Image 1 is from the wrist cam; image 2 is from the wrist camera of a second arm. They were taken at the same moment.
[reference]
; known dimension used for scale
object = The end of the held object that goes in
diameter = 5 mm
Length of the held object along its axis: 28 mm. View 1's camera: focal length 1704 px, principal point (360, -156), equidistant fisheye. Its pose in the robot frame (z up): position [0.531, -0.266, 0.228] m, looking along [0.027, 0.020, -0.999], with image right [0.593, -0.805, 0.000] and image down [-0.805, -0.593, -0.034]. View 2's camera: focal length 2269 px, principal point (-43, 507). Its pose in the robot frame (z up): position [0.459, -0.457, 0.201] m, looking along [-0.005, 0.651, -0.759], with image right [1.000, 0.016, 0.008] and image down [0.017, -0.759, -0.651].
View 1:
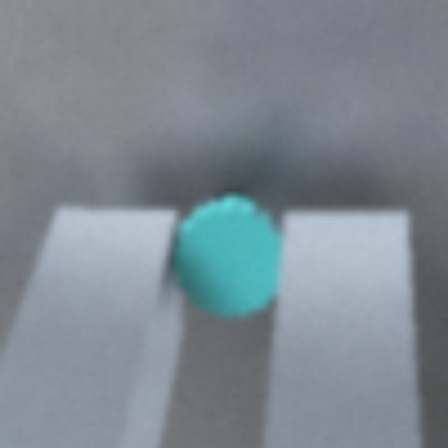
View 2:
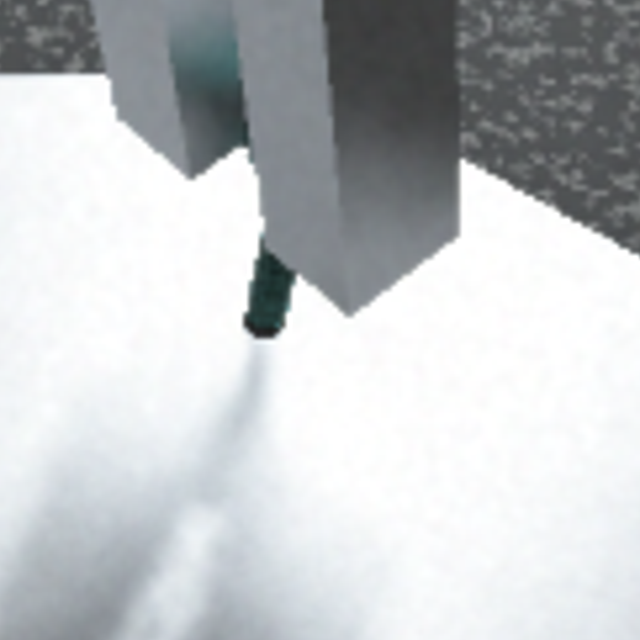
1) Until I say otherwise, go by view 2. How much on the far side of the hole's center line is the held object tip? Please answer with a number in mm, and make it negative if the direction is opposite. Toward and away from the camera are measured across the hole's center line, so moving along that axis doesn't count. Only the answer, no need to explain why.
-0.5
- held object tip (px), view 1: (235, 215)
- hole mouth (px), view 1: (233, 210)
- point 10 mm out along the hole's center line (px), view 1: (227, 225)
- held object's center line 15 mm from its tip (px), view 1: (232, 238)
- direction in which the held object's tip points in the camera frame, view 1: [-0.05, 0.04, 1.00]
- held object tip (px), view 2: (266, 313)
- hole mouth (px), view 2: (263, 322)
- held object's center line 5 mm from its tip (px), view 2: (272, 282)
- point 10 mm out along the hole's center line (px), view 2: (273, 256)
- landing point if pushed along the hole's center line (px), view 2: (264, 326)
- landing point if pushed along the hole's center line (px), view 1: (237, 212)
